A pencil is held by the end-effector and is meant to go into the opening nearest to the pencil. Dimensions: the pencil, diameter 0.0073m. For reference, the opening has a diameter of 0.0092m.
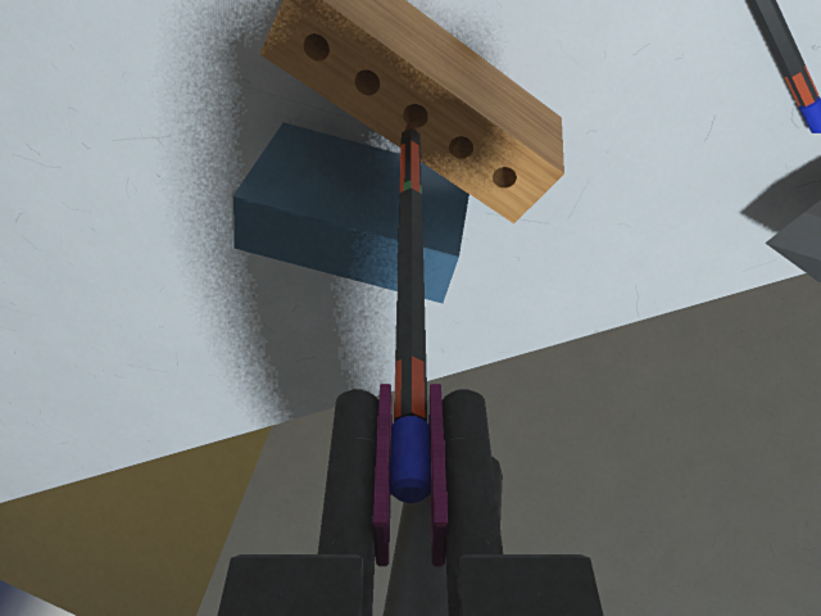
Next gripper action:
Tilt the pencil's rear end 8 degrees left and 5 degrees away from the camera, pivoting on its leading end. Move the pencil 1.2 mm right and 1.1 mm toward the camera. Then push it straight in.
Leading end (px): (410, 120)
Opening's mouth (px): (415, 116)
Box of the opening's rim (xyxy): [403, 103, 428, 127]
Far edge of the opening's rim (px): (411, 127)
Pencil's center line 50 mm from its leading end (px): (410, 193)
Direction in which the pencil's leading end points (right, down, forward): [0.00, -0.67, 0.74]
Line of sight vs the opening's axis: 27 degrees
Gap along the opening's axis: 2.4 mm
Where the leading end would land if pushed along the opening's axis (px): (411, 117)
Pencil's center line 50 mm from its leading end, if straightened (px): (383, 197)
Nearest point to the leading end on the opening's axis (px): (414, 119)
